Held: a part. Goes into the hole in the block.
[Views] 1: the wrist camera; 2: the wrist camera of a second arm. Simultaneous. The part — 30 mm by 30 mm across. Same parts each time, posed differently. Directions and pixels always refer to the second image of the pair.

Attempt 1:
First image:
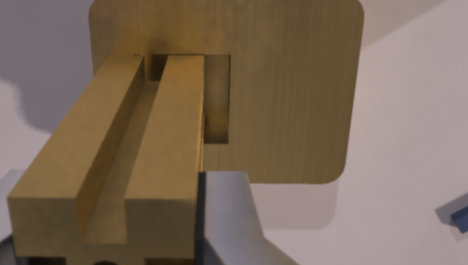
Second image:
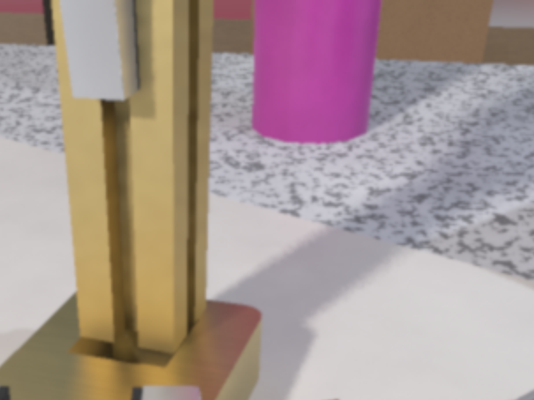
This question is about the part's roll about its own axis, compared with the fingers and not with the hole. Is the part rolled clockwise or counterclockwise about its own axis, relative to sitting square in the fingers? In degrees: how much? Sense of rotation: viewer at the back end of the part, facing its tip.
0°
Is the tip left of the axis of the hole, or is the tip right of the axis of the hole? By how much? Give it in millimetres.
3 mm right
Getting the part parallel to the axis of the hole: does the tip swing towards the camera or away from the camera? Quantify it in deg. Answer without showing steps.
1° towards
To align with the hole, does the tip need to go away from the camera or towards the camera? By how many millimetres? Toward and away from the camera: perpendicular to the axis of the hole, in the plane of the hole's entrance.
8 mm towards
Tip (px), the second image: (145, 321)
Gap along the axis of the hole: 0 mm

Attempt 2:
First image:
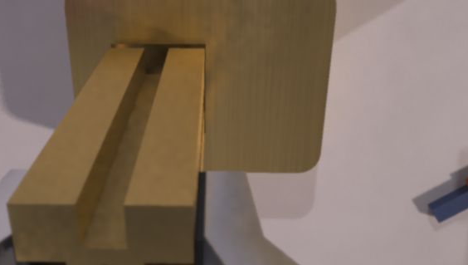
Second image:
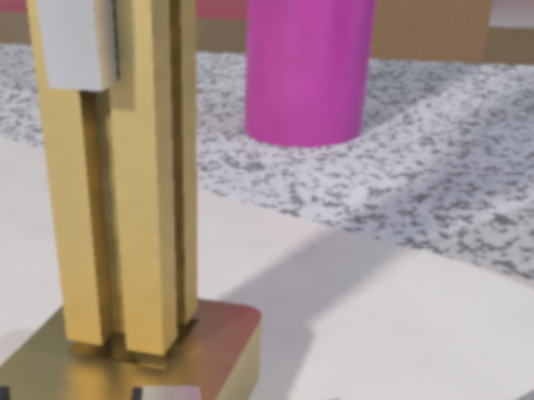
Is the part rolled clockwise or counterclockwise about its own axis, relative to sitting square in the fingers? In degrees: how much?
0°
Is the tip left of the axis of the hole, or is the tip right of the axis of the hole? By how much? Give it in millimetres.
0 mm
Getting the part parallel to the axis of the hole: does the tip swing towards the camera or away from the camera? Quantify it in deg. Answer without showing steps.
0°
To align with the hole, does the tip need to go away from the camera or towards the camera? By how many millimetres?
0 mm
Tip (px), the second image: (134, 322)
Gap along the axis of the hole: 4 mm

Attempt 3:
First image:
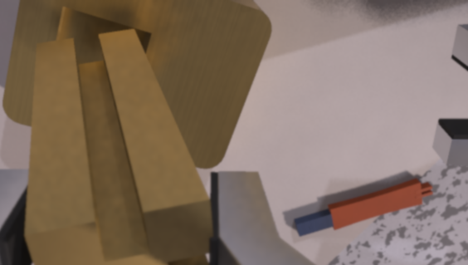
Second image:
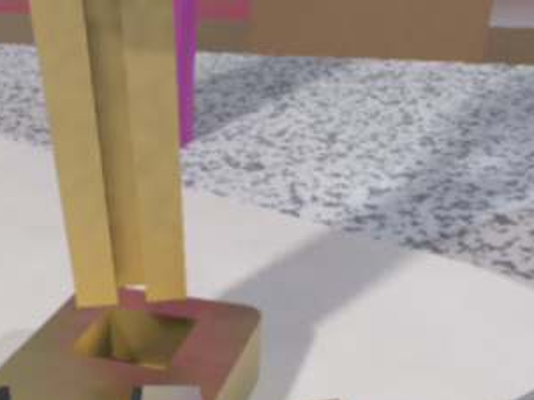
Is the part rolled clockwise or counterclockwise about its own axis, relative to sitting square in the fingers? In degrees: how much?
5° counterclockwise
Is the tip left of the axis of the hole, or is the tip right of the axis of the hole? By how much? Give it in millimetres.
0 mm
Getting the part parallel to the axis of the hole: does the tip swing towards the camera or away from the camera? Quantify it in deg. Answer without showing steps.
6° towards
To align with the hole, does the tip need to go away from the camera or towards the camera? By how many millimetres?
0 mm
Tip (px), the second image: (130, 273)
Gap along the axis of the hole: 20 mm

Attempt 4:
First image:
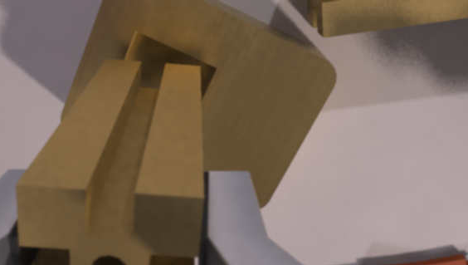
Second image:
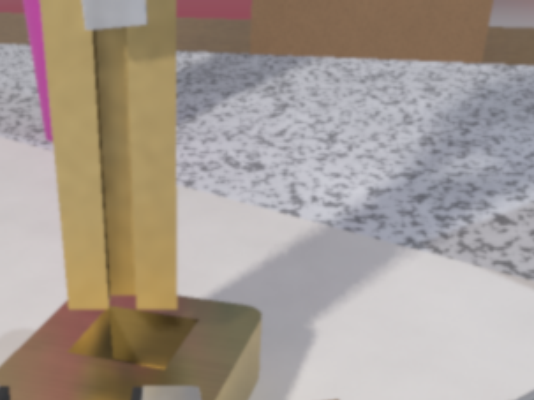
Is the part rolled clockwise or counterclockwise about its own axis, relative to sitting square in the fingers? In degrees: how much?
5° clockwise
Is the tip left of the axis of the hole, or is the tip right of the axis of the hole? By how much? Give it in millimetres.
2 mm left
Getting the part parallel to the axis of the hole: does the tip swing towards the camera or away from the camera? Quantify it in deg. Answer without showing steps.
0°
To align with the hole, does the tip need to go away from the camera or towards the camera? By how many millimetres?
2 mm towards
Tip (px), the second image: (125, 284)
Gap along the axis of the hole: 16 mm

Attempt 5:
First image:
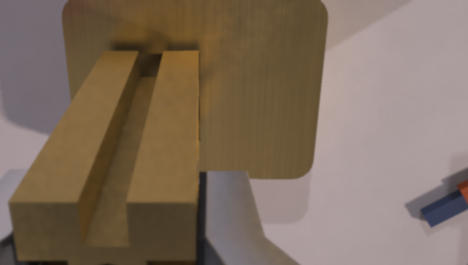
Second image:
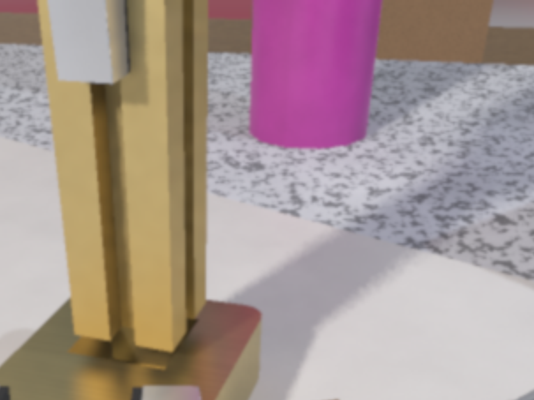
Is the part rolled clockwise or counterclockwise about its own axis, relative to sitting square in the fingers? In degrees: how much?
0°
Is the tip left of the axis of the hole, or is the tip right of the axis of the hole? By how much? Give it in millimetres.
3 mm right
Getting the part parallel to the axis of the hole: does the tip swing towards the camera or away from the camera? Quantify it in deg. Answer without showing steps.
1° towards
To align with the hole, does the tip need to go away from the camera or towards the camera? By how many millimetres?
1 mm away
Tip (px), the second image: (142, 317)
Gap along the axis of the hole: 7 mm

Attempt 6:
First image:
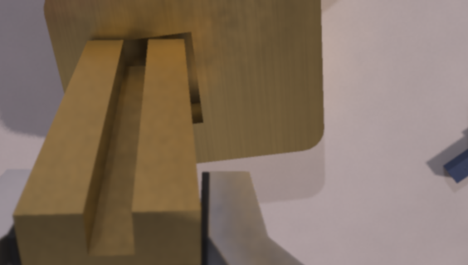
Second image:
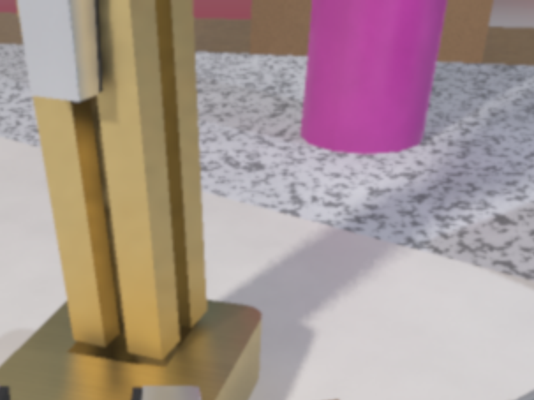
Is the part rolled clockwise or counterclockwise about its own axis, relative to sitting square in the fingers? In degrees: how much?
0°
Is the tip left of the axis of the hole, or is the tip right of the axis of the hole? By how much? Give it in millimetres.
2 mm right
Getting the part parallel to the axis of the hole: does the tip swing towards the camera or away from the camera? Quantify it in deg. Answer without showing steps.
2° towards
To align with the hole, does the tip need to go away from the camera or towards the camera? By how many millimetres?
3 mm towards
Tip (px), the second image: (141, 324)
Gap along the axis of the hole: 2 mm
